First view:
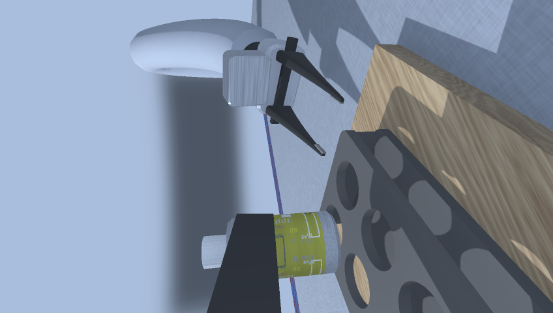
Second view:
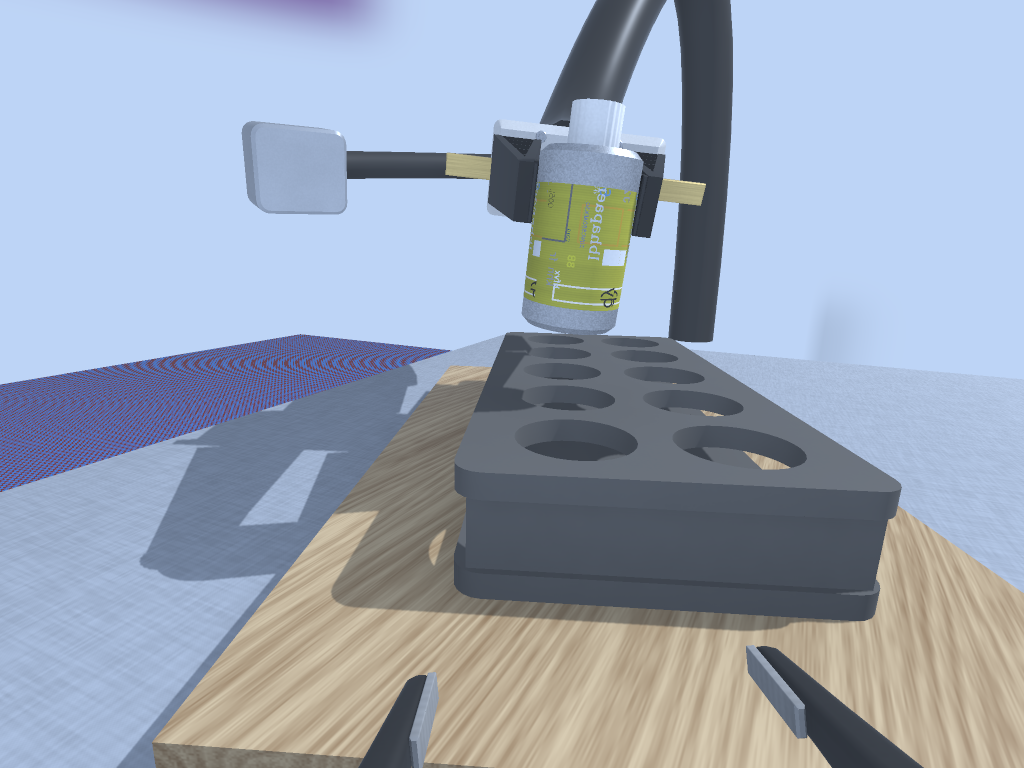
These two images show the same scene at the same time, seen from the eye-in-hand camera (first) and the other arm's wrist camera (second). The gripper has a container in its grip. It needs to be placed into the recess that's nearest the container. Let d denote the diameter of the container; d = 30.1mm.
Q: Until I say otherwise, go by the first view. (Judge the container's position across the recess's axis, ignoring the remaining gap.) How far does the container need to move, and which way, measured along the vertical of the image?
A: 2 mm toward the bottom
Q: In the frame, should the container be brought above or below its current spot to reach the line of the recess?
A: Below
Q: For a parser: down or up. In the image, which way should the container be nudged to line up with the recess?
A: down
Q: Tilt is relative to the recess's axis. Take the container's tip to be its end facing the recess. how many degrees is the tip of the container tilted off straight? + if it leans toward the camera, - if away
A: +7°
